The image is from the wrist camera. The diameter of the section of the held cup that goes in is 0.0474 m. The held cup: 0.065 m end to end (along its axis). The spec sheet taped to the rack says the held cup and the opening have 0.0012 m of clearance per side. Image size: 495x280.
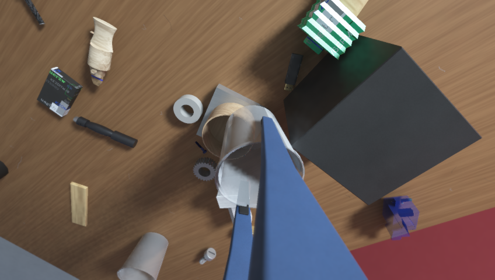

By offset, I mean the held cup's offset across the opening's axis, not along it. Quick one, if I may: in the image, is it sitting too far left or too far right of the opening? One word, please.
right
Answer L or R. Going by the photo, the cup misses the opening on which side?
R
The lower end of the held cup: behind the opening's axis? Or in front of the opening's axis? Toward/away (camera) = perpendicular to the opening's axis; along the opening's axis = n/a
in front
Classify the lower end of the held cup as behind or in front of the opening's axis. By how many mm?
21.5 mm in front
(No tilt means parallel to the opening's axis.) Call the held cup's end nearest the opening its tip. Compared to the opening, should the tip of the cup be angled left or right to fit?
Right.
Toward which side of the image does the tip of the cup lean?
Left
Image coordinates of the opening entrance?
[227, 138]
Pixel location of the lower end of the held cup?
[251, 128]
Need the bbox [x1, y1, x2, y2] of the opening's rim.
[202, 115, 252, 158]
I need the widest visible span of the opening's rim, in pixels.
50
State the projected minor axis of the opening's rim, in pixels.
42
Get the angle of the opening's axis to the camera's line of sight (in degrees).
32
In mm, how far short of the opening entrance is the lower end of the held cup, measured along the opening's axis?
8.8 mm
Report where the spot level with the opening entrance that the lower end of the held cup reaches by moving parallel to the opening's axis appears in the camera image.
[252, 124]
